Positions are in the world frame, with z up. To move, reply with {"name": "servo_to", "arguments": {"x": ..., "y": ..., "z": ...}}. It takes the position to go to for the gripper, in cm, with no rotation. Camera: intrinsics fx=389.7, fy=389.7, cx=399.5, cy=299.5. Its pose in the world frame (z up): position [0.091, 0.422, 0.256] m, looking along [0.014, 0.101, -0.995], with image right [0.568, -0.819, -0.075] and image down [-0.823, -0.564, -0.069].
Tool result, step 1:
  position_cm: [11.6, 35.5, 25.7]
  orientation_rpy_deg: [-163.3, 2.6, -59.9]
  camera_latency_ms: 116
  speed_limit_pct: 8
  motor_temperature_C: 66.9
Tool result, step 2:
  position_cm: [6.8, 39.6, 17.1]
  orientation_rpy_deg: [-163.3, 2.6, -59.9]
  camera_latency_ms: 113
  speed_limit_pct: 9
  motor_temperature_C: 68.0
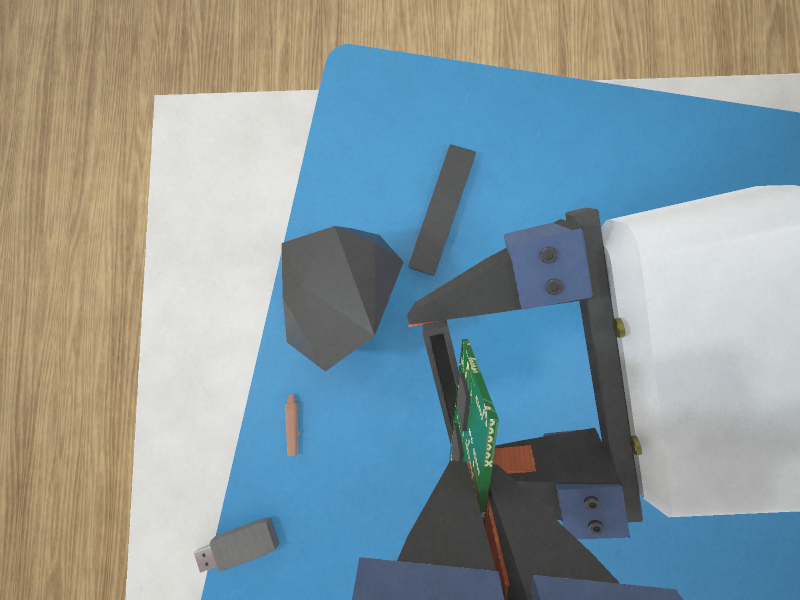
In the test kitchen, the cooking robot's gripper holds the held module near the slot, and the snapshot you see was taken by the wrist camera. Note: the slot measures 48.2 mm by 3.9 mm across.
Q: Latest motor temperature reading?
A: 68.0 C
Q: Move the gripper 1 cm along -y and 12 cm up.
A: {"name": "servo_to", "arguments": {"x": 6.8, "y": 38.6, "z": 29.1}}
